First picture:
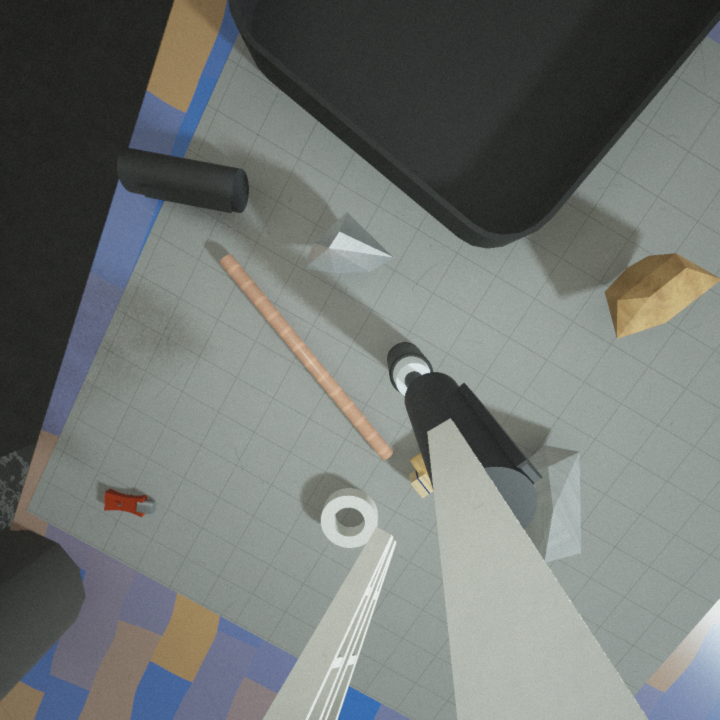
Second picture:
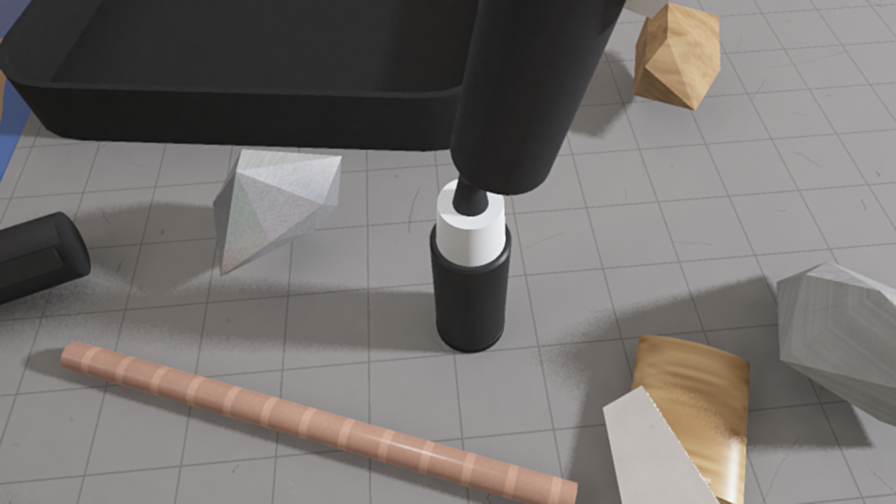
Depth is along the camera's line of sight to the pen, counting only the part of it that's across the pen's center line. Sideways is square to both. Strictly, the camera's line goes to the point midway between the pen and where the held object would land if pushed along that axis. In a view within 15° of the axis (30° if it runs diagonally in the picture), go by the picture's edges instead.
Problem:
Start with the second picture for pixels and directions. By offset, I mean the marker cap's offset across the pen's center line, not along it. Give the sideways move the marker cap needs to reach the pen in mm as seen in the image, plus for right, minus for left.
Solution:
-6 mm
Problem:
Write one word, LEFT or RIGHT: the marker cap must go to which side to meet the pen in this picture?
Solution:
LEFT
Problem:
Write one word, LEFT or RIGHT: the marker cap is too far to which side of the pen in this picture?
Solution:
RIGHT
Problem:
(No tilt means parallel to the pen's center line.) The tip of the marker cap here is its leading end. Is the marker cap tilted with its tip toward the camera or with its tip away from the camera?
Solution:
It's tilted 5° with its tip away from the camera.
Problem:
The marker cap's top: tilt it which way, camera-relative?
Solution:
Away from the camera.
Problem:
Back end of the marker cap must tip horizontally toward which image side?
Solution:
Left
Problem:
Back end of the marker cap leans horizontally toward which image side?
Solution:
Right
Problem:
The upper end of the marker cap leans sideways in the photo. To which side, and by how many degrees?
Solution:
Right, 9°
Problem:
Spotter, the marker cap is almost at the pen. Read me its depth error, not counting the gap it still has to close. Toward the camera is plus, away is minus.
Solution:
-1 mm
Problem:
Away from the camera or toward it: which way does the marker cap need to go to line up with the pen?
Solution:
toward
